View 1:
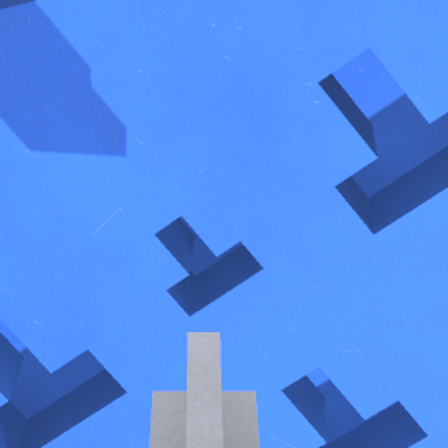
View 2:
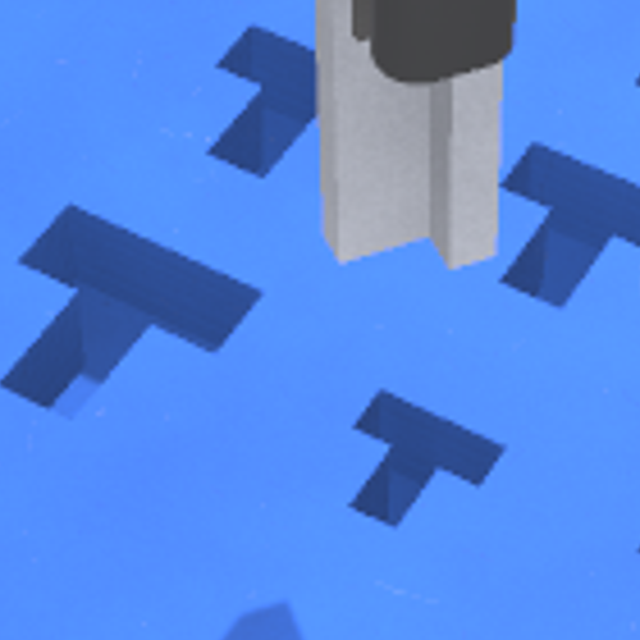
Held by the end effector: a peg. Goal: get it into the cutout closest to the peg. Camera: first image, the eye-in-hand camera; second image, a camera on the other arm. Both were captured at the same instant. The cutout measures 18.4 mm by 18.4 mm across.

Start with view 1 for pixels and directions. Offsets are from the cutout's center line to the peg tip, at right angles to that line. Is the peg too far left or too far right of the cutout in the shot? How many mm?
Right, 3.6 mm
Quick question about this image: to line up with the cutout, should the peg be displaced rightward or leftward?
It should be displaced leftward.
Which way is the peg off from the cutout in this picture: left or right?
right
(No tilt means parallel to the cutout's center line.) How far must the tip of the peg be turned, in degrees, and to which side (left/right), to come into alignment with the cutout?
3 degrees, right
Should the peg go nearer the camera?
No
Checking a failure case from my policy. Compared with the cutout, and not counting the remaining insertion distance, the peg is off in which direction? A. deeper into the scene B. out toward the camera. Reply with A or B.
B
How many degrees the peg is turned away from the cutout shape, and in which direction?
38° clockwise
